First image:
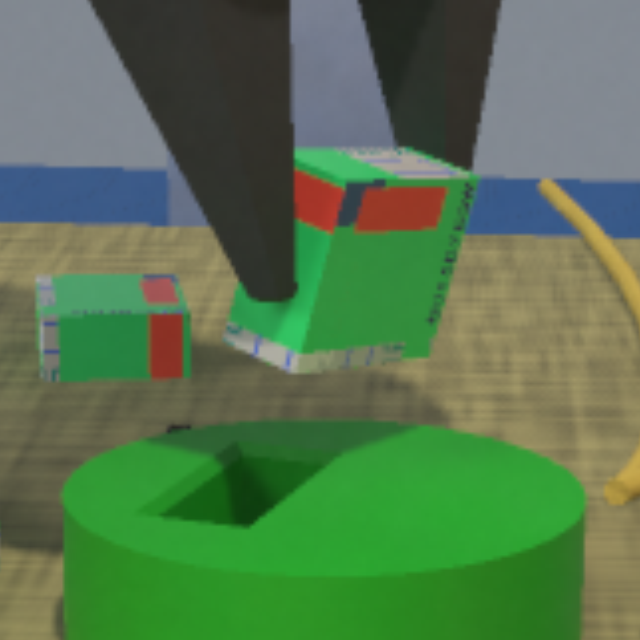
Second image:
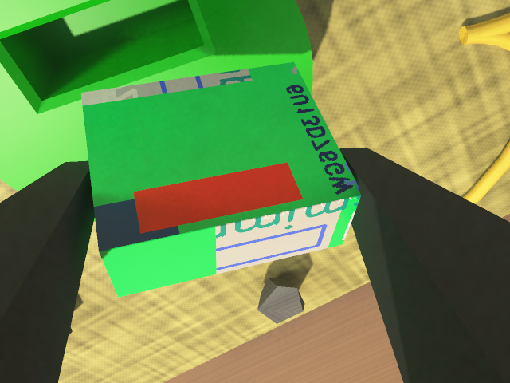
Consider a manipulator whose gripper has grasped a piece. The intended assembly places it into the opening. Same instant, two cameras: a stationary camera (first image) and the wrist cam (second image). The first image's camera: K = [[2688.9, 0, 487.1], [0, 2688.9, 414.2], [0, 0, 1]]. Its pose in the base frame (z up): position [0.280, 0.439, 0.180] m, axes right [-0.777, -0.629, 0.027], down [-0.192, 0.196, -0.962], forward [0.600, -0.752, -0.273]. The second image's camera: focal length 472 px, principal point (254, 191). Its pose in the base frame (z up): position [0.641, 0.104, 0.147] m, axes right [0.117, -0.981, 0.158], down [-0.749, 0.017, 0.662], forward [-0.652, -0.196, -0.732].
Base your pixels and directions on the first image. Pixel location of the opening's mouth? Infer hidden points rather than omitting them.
(242, 482)
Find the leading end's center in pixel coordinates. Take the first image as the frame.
(329, 349)
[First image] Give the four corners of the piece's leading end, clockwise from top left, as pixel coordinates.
(222, 341), (360, 326), (429, 357), (294, 374)
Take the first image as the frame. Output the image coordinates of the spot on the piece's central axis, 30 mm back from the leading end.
(372, 188)
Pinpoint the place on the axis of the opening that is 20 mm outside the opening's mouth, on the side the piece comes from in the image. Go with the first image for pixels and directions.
(242, 370)
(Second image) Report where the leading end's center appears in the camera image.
(194, 106)
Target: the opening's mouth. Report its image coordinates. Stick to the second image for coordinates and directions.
(105, 46)
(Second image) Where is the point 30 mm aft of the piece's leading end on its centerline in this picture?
(230, 225)
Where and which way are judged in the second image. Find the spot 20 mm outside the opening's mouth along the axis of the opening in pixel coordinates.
(97, 90)
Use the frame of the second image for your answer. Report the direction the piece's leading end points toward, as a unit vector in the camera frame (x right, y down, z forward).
[-0.28, -0.78, 0.56]
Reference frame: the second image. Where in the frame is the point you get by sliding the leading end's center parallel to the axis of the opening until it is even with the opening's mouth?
(188, 60)
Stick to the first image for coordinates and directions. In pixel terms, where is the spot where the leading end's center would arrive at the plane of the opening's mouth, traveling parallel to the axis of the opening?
(327, 462)
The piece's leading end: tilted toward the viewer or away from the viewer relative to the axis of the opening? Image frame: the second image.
Toward
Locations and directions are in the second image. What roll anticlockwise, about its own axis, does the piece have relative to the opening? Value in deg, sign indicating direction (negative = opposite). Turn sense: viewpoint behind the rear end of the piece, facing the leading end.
-16.2
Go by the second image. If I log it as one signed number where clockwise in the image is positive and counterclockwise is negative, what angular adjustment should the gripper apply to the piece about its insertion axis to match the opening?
-16.2°
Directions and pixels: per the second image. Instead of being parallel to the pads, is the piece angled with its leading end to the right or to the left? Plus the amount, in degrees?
Left, 11.3°
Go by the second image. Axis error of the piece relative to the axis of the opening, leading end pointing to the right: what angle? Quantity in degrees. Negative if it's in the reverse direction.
-9.3
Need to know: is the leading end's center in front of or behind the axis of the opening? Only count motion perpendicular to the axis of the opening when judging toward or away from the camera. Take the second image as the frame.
Behind
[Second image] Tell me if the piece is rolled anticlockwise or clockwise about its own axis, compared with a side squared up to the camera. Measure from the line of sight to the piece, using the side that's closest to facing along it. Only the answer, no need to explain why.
Clockwise
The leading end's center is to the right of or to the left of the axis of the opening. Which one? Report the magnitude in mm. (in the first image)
Right, 15.0 mm
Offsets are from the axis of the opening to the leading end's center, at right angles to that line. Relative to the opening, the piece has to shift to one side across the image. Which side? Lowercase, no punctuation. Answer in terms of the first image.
left
